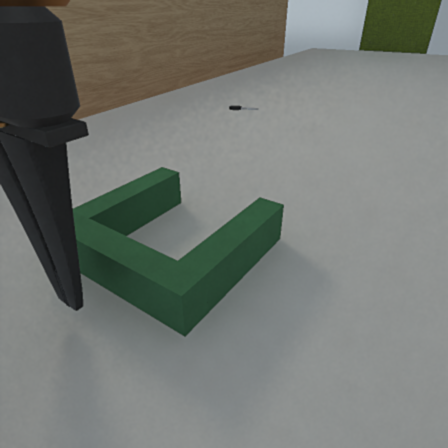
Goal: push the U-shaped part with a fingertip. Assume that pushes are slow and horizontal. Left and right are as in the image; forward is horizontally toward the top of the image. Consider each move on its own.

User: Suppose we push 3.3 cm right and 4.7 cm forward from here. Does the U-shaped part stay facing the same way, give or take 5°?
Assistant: Yes

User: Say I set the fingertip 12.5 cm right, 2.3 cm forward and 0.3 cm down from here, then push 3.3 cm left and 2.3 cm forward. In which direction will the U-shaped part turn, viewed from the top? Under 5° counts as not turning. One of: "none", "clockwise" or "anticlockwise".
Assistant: none

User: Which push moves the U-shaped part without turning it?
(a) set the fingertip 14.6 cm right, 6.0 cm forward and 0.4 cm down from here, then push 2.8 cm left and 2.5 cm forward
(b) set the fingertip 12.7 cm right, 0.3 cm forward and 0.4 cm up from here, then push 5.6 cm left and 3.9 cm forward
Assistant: (b)
